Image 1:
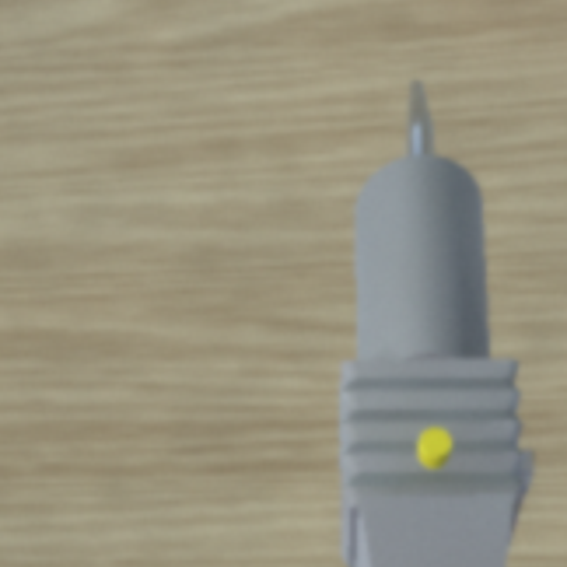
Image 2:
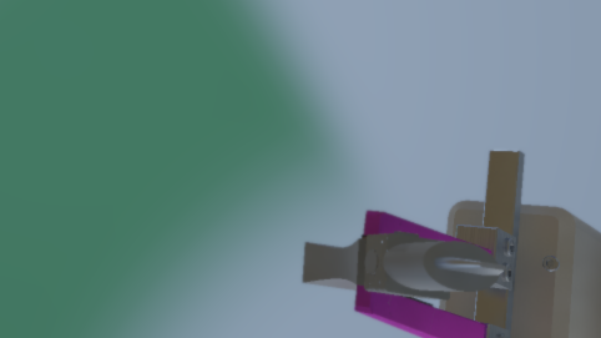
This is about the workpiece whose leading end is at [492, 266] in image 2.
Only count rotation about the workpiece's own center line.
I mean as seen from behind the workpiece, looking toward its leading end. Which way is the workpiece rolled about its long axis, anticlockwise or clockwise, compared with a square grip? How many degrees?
clockwise, 4°
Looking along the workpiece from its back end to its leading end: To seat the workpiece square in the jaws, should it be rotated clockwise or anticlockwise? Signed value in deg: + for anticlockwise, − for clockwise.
4
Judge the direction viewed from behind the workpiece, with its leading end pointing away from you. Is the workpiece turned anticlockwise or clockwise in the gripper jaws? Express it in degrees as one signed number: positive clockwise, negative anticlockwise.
4
